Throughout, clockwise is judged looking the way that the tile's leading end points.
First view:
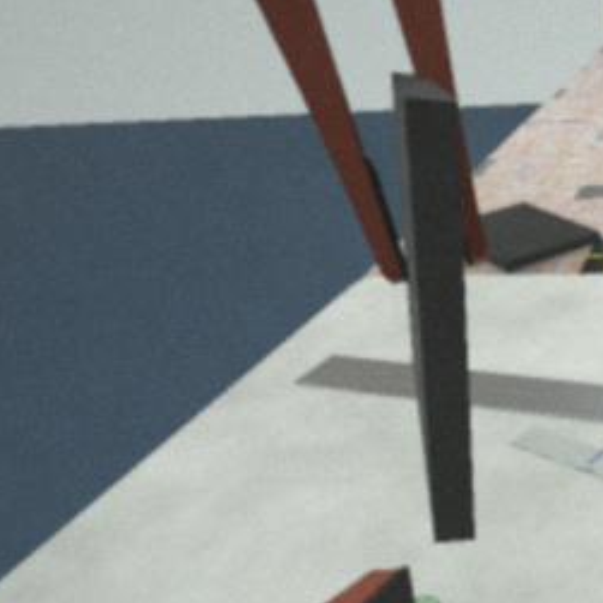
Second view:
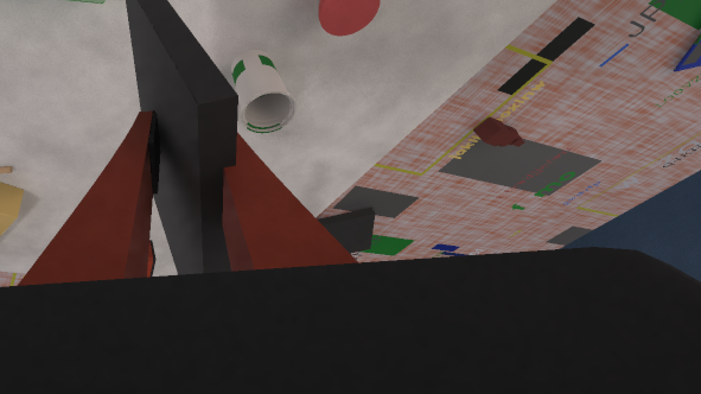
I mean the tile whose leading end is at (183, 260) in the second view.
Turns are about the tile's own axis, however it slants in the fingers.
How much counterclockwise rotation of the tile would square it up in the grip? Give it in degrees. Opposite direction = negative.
-14.6
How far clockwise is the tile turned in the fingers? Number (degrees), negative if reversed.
-14.6
